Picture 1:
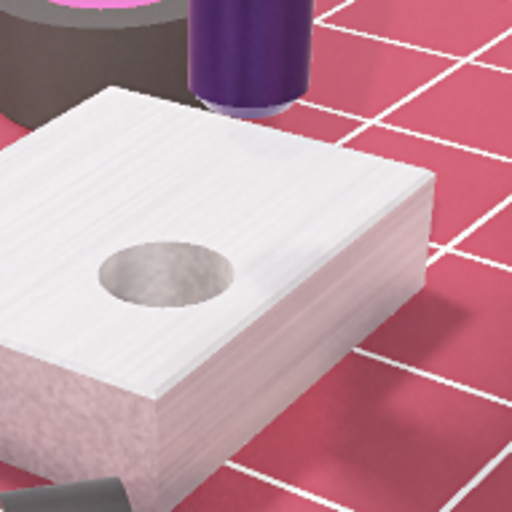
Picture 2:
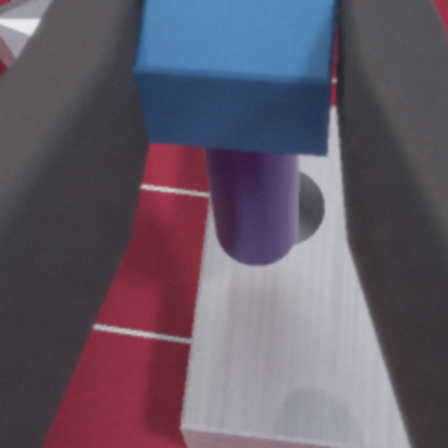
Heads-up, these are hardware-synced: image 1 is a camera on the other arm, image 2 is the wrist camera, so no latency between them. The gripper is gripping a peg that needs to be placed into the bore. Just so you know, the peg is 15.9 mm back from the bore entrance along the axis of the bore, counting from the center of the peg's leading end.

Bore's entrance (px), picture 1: (166, 273)
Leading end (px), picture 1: (248, 100)
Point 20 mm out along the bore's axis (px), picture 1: (165, 94)
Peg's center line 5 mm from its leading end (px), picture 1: (249, 54)
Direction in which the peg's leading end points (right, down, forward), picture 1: [0.01, 0.75, 0.66]
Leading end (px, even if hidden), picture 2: (257, 231)
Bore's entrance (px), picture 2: (281, 206)
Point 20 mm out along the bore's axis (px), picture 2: (281, 154)
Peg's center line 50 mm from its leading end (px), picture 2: (245, 67)
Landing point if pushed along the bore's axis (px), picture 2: (259, 267)
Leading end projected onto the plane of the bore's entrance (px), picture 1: (244, 238)
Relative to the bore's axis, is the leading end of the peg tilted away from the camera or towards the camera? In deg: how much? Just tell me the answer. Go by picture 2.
0 deg
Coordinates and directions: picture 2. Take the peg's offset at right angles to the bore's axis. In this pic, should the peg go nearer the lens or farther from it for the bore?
Farther
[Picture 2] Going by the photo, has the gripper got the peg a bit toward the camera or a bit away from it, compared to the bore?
A bit toward the camera, 11.2 mm.
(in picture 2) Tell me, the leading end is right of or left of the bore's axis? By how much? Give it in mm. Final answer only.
Left, 4.3 mm
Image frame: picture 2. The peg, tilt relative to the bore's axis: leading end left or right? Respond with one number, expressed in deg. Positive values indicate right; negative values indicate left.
0
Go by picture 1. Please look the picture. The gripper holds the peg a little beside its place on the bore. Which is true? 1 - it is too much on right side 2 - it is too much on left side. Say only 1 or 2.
1
